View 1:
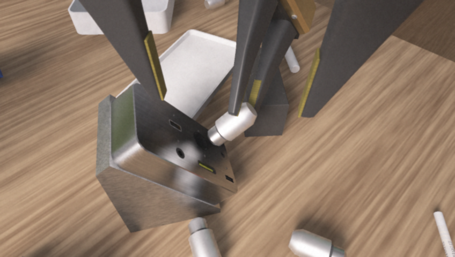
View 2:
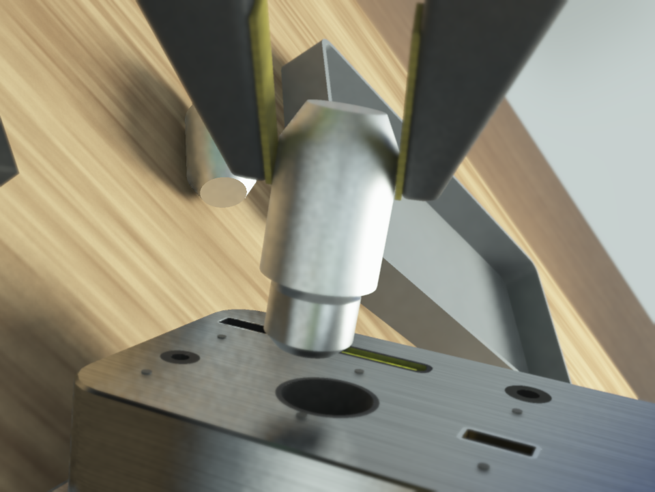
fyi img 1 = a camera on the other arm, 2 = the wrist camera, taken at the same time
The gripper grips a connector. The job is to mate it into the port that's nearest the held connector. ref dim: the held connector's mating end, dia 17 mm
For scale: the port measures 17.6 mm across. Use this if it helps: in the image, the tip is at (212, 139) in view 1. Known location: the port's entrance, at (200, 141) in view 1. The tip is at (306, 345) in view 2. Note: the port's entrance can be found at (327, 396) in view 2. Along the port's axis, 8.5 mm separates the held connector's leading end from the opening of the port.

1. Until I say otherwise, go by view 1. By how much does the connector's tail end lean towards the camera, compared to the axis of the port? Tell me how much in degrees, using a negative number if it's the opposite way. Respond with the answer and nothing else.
2
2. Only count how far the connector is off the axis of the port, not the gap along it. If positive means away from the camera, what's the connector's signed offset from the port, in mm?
+4 mm
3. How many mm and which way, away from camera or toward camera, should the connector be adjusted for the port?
4 mm toward the camera.
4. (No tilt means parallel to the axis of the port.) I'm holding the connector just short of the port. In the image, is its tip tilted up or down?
Down
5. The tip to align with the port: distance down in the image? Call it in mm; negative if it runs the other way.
-4
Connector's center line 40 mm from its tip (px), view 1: (246, 112)
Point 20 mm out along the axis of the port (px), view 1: (218, 129)
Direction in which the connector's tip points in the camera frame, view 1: [-0.74, 0.57, 0.35]
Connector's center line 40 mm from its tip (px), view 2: (341, 137)
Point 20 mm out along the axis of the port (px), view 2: (339, 294)
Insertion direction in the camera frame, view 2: [-0.11, 0.97, 0.20]
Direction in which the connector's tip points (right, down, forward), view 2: [-0.16, 0.95, 0.25]
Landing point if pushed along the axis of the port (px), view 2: (301, 388)
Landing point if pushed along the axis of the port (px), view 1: (205, 144)
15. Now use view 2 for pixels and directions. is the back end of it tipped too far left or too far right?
right
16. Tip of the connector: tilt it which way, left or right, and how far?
3° to the right
